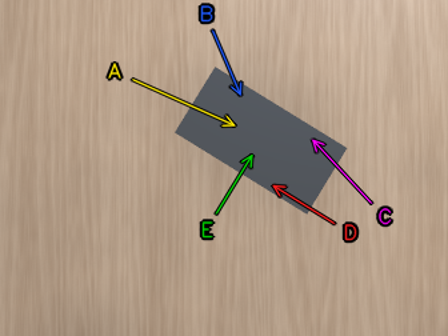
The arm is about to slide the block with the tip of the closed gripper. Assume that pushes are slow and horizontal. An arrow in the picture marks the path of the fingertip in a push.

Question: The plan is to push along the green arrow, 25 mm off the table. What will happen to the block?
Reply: It slides along with almost no turn.

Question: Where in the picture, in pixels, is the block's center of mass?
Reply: (258, 138)

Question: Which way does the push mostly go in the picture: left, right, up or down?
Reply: up
